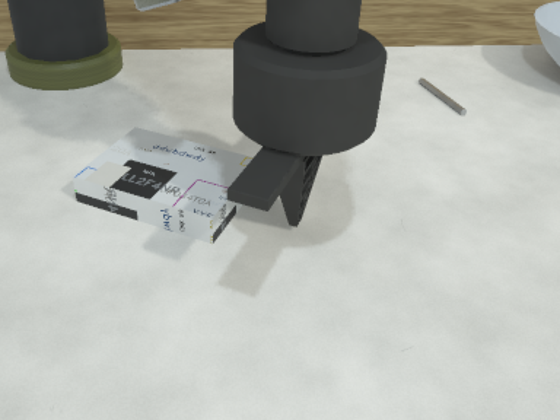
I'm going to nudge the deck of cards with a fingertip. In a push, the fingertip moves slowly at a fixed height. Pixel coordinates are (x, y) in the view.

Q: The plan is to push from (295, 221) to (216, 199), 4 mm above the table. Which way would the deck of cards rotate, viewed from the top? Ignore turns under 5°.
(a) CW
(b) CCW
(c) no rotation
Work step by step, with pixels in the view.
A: In the view, it goes mostly left.
The center of mass is at (170, 179). Projected to the push's height, it's at (170, 186).
The push's line passes through the center of mass.
Pushing left, through the center of mass, slides it with almost no turn.
Answer: c
